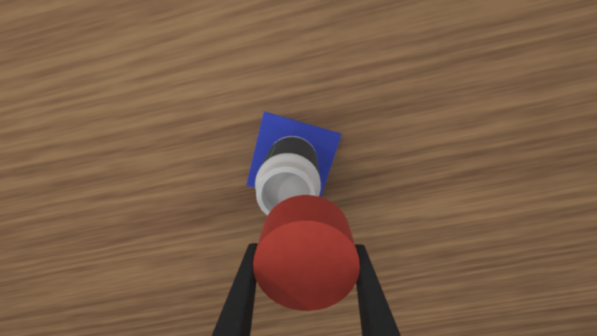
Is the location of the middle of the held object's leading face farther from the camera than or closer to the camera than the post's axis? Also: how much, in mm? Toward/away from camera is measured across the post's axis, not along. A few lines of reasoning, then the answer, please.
Leading end at [306, 234], post at [286, 195]
Gap along the axis ≈ 36.1 mm
Pushed straight on, it lands at [306, 203]
Its miss has a component of 6.1 px farther from the camera
Scale that way ≈ 1.51 px/mm
Offset = 6.1 / 1.51 = 4.0 mm
Answer: Farther, 4.0 mm
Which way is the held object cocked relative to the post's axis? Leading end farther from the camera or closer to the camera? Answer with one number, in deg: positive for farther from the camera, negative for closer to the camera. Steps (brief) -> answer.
If it were straight, the held object would be seen about 31° from end-on
It's seen about 31° from end-on
Its tail end leans 31 - 31 = 0°
Answer: 0
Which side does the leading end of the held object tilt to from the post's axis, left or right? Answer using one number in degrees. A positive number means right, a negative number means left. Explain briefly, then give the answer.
Leading end at [306, 234]
20 mm back along its center line: [306, 260]
If it were straight, that would be at [306, 260]
The difference has a component of 0.0 px left
At about 2.38 px/mm, that's 0.0 / 2.38 = 0.0 mm
Its tail end leans asin(0.0 / 20) = 0° that way
Answer: 0
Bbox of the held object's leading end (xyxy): [262, 194, 350, 271]
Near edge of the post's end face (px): [288, 168]
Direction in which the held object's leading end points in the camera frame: [0.03, -0.30, 0.95]
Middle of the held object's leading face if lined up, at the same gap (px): [280, 225]
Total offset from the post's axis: 13.3 mm
